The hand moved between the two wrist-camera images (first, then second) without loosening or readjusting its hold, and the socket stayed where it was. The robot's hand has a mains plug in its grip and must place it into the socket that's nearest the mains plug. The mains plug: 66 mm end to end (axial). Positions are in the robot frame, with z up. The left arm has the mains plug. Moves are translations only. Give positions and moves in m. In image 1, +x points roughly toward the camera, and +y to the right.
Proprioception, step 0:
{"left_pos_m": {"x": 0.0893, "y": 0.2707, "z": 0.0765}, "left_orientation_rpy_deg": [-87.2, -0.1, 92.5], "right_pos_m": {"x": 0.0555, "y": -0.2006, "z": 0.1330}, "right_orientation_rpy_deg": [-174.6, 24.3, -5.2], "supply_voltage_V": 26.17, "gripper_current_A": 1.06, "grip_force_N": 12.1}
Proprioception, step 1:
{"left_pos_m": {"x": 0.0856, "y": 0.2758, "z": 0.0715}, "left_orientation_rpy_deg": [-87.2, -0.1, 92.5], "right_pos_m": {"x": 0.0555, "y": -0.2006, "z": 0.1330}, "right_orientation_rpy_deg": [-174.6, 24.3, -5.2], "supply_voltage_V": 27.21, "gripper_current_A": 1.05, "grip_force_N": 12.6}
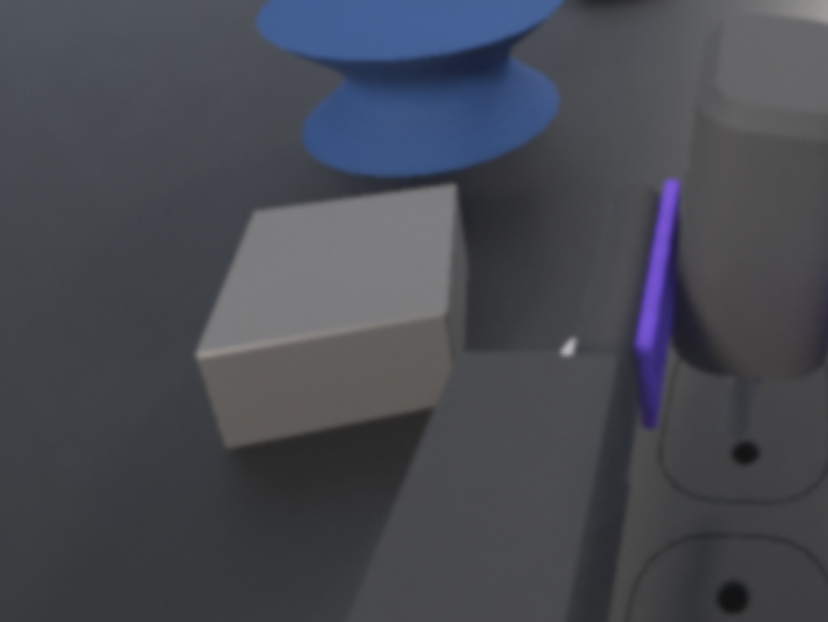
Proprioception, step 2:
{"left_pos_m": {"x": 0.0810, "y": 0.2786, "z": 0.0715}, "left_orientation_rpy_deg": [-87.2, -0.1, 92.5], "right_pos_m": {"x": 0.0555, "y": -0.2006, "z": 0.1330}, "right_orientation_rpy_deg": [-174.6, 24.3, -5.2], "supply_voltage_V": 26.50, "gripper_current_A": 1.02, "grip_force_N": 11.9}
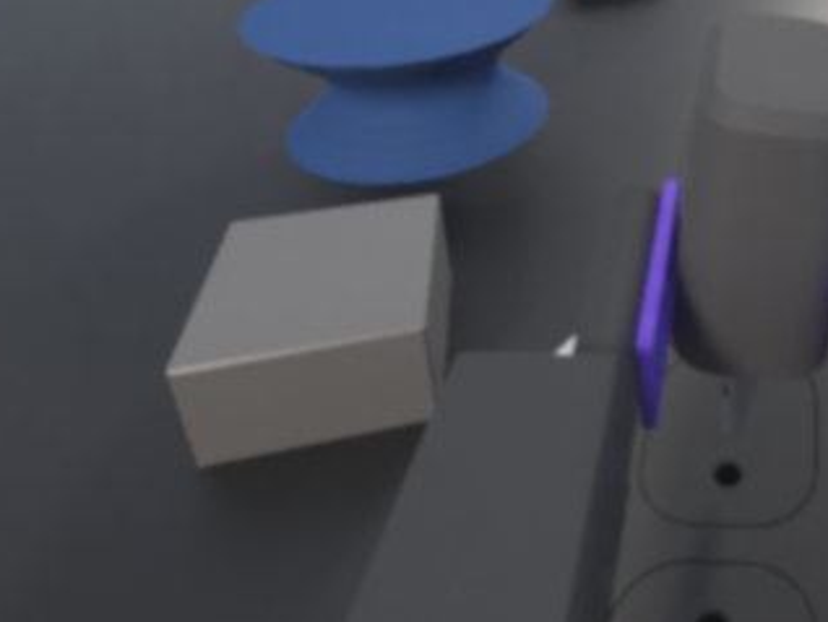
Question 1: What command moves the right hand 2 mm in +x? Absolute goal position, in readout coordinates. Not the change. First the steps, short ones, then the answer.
Now at {"x": 0.0555, "y": -0.2006, "z": 0.1330}
Move by {"x": 0.0020, "y": 0.0000, "z": 0.0000}
x: 0.0555 + 0.0020 = 0.0575
y: -0.2006 + 0.0000 = -0.2006
z: 0.1330 + 0.0000 = 0.1330
So: {"x": 0.0575, "y": -0.2006, "z": 0.1330}
